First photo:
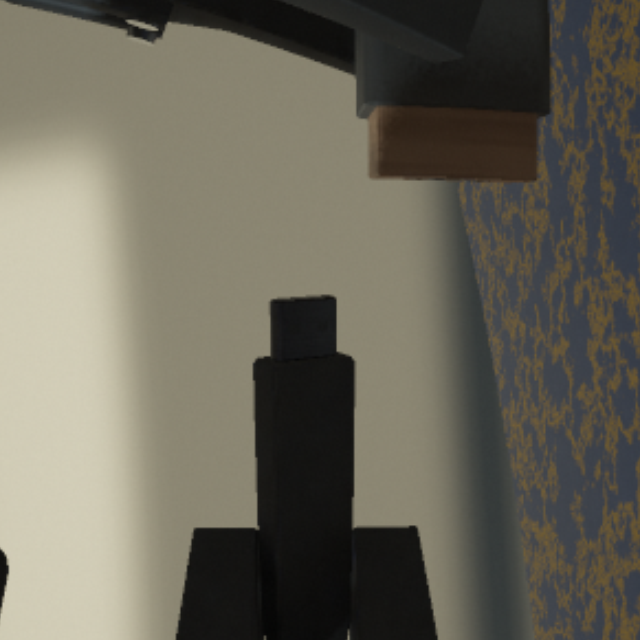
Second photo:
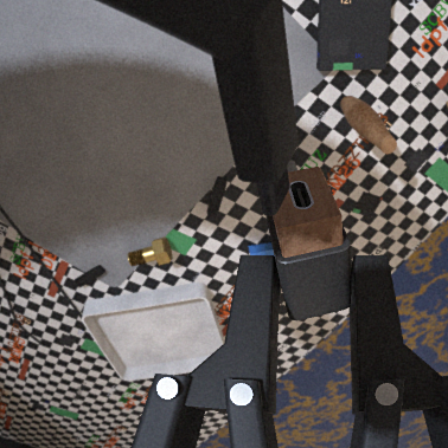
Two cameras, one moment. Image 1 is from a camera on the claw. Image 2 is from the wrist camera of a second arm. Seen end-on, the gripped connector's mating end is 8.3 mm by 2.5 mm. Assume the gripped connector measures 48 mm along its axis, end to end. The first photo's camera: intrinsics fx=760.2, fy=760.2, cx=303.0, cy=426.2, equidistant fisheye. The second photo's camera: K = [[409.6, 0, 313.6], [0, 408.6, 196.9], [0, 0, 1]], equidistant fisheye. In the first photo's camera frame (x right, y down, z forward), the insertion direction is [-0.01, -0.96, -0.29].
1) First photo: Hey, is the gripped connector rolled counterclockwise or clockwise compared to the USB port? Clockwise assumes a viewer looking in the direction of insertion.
Clockwise
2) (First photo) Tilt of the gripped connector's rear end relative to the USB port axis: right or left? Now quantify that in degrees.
0°
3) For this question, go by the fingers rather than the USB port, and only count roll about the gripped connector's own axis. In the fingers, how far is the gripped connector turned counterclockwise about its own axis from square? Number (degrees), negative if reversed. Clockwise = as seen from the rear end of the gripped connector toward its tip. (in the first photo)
-28
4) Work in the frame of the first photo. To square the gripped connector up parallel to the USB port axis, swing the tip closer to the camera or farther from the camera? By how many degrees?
0°
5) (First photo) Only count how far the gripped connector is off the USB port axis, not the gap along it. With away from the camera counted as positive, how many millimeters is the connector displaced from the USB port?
-7.8 mm
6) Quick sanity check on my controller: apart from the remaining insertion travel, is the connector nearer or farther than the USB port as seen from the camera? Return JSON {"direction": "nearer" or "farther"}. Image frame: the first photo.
{"direction": "nearer"}
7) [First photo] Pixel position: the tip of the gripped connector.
(303, 297)
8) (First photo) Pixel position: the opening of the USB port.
(449, 179)
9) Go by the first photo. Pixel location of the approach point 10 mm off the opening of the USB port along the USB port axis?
(448, 260)
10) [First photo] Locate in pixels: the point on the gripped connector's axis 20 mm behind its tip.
(305, 463)
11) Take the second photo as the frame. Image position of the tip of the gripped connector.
(276, 199)
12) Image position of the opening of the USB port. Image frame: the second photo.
(300, 194)
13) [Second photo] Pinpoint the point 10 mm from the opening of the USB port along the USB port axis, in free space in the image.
(295, 154)
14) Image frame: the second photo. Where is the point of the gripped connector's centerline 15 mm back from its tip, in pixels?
(261, 113)
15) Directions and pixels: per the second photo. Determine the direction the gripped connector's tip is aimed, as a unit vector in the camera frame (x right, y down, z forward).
[0.08, 0.78, 0.62]
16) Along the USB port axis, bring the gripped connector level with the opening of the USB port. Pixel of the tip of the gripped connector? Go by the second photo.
(287, 260)
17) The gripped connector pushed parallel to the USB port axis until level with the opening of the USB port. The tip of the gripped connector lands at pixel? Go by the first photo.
(302, 176)
